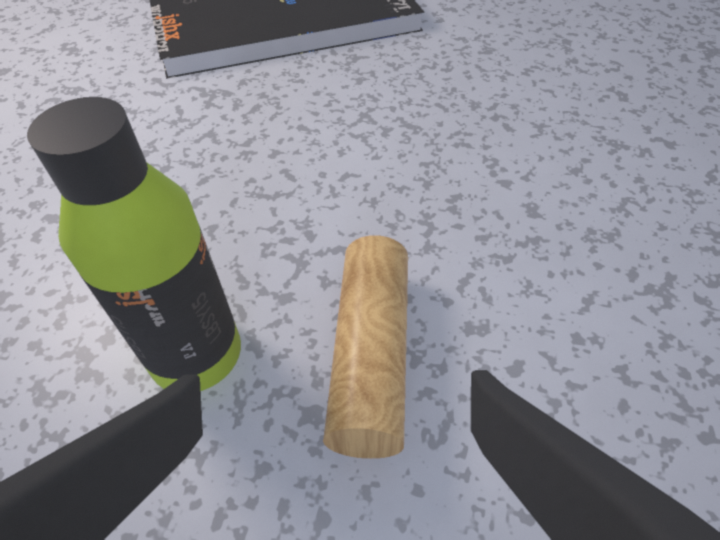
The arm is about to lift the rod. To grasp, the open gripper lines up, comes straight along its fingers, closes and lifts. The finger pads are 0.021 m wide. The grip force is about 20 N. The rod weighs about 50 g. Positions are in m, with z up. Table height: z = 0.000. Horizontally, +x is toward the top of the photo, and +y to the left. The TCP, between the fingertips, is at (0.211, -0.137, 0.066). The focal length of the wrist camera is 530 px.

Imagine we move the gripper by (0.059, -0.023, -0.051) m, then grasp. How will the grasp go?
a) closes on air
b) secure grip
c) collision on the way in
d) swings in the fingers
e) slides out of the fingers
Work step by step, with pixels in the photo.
Open fingertips: (300, 334) and (486, 331)
Their height above the table: 0.015 m
Way in: clear.
The fingers overlap it by 0.036 m from their tips.
Width at the pads: 0.031 m
Once gripped, the pads press on it head-on.
Weight: about 50 g
Center of mass: (370, 338)
The pads can hold that.
Answer: b
